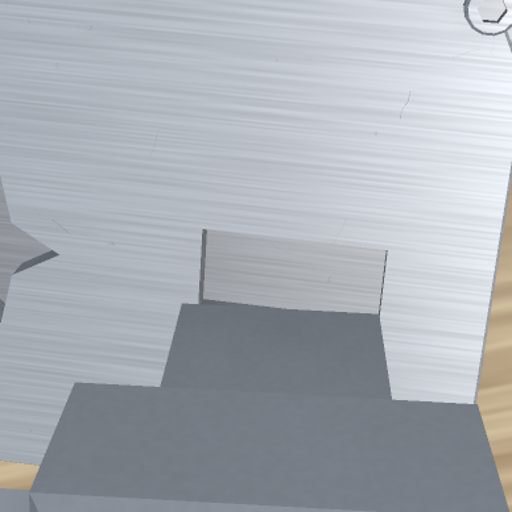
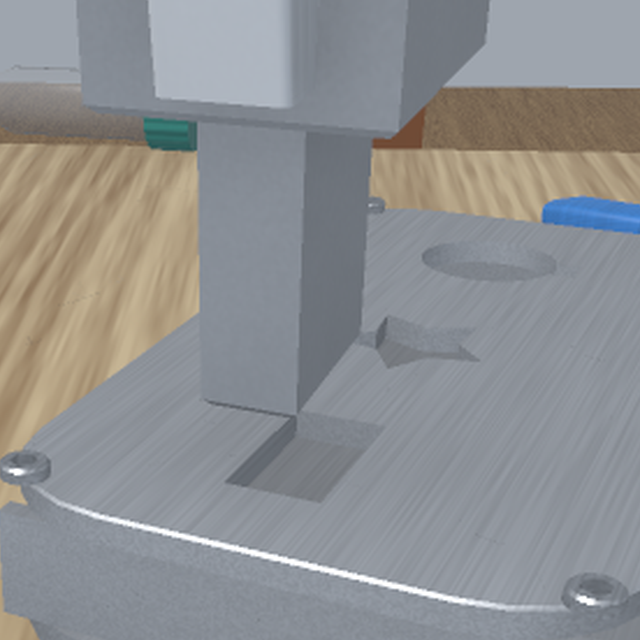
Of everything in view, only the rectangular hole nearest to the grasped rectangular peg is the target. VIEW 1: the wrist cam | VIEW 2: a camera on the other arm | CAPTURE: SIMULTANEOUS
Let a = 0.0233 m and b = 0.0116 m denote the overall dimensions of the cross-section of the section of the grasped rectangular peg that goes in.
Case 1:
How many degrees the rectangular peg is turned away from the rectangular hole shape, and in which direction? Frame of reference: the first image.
1.6° counterclockwise
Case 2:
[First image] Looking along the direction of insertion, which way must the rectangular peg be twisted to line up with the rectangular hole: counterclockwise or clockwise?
clockwise
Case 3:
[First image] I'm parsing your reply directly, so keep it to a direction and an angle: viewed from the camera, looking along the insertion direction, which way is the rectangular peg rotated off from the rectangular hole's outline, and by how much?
counterclockwise 1.6°
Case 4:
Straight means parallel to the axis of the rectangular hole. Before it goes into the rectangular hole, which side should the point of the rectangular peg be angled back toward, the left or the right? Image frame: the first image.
It should be angled back toward the right.
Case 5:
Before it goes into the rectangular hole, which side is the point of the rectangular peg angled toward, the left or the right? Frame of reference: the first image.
It's angled toward the left.
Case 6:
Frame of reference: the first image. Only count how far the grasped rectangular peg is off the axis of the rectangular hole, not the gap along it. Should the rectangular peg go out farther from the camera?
No
